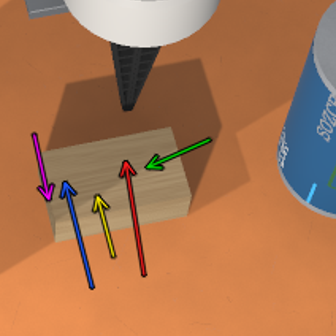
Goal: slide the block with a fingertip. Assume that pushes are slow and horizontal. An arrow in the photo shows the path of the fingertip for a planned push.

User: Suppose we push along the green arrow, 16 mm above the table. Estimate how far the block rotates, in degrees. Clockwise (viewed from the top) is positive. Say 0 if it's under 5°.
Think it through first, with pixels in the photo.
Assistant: The push goes from (209, 139) to (147, 167).
In the photo, it goes mostly left.
The center of mass is at (113, 184).
The push's line passes through the center of mass.
Pushing left, through the center of mass, slides it with almost no turn.
Answer: 0
